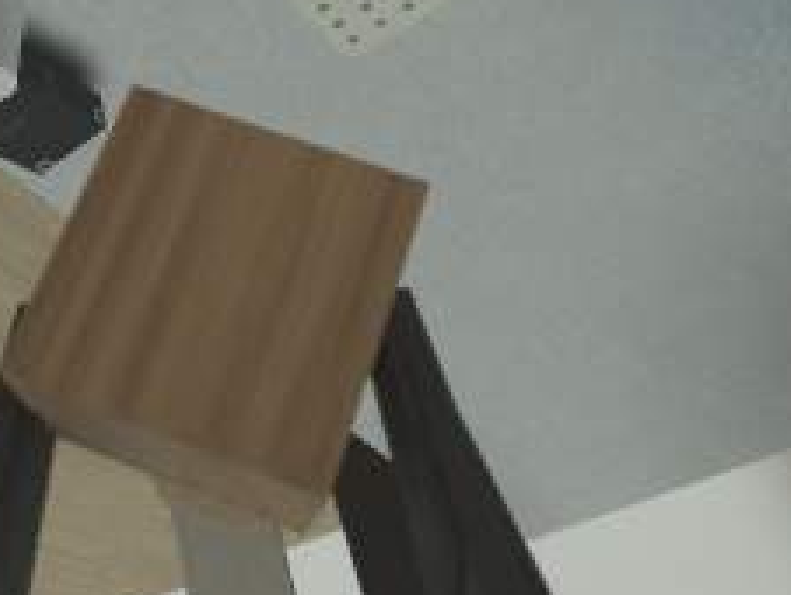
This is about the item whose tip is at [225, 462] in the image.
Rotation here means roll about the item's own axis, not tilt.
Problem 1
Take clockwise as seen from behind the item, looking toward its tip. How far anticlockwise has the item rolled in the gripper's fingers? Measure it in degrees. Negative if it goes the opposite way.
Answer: -23.3
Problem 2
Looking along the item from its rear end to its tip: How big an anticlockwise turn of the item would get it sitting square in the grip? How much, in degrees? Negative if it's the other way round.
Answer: 23.3
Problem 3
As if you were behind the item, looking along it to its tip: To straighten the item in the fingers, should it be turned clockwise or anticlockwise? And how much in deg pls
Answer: 23.3° anticlockwise
